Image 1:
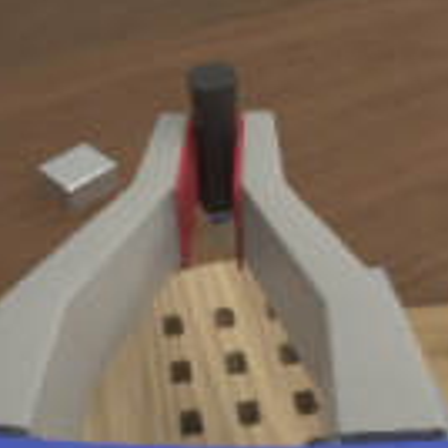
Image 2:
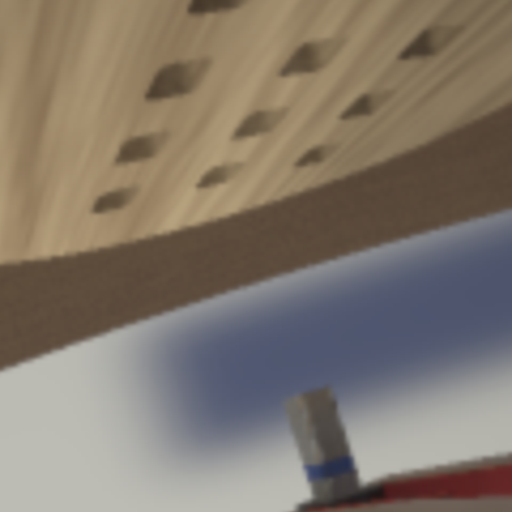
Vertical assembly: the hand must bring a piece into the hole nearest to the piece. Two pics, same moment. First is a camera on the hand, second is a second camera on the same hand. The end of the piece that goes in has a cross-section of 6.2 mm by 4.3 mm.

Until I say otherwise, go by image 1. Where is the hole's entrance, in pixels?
x=224, y=317
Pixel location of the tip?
x=222, y=241
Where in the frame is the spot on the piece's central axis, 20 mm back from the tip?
x=217, y=167
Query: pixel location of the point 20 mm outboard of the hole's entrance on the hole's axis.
x=220, y=259
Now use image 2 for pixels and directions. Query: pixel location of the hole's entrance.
x=220, y=175
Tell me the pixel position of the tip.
x=306, y=392
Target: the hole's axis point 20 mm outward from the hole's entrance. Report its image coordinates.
x=278, y=333
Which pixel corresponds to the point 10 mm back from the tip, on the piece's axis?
x=333, y=478
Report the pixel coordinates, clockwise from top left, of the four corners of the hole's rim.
x=208, y=168, x=249, y=159, x=231, y=181, x=192, y=190
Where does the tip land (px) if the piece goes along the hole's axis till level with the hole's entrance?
x=224, y=167
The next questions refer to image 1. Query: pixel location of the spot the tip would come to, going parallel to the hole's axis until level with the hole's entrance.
x=226, y=324
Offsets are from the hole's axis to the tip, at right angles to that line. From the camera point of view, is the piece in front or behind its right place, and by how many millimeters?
In front, 2.4 mm
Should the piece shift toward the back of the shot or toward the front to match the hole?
Toward the back
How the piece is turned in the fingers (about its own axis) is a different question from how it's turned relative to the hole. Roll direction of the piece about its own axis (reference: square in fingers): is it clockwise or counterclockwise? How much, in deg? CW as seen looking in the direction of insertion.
Can't tell exactly from this view: probably between 9.0 degrees counterclockwise and 43.0 degrees counterclockwise. A closer look or another angle would help.
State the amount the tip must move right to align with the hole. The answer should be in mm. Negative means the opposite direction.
-0.5
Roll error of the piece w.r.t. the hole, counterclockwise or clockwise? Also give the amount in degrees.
Unclear from this view: somewhere between 17.0 degrees clockwise and 17.0 degrees counterclockwise. I'd look again from closer, or from another side.
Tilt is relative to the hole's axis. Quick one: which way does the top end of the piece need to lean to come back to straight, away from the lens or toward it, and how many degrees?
Toward the lens, 1.9°
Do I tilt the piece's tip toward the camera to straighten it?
No.
